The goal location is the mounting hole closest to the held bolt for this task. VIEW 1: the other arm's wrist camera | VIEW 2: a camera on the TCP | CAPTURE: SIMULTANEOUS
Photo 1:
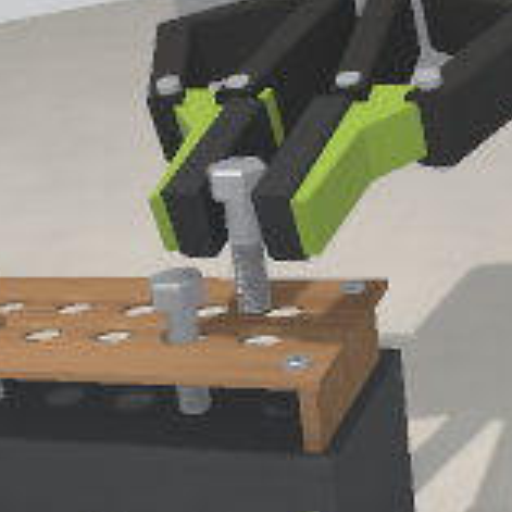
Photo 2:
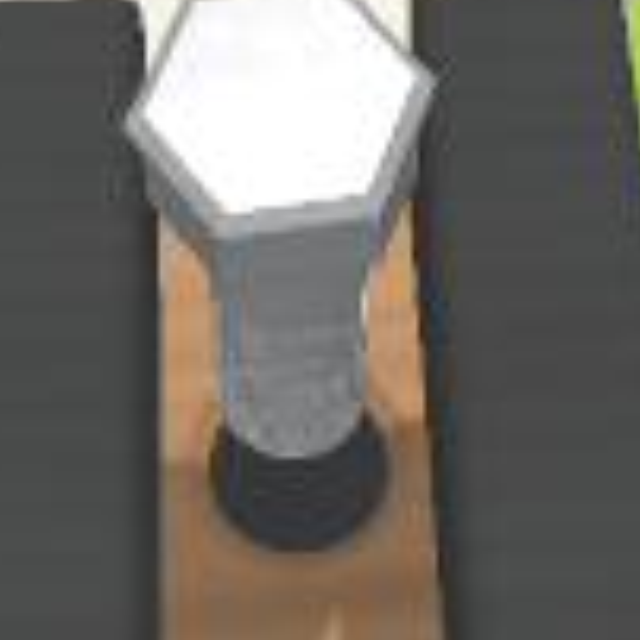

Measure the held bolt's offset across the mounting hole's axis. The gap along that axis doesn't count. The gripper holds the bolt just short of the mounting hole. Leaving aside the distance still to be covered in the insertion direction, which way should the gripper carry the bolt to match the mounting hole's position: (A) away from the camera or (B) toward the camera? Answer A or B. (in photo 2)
B

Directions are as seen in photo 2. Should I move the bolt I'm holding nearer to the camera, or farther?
I should move it nearer.
